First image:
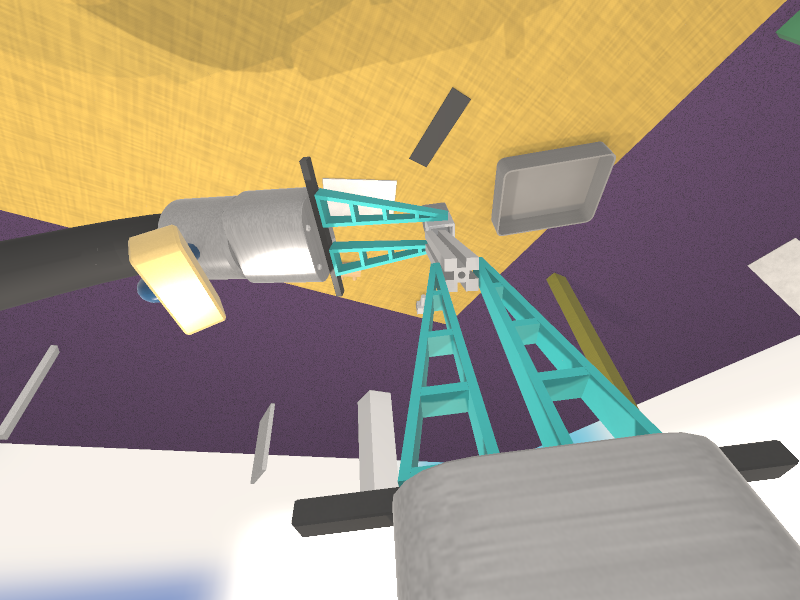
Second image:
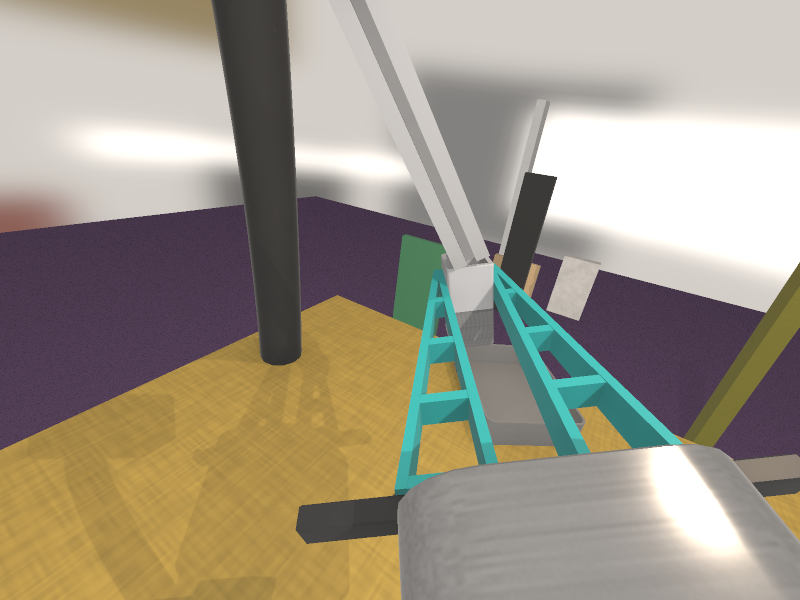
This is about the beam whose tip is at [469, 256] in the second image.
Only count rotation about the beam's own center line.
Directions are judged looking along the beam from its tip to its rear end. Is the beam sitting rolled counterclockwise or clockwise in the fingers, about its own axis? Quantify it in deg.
4° counterclockwise
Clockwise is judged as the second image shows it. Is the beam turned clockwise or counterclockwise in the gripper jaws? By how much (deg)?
4° clockwise
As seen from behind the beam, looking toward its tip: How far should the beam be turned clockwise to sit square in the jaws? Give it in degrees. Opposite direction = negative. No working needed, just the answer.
-4
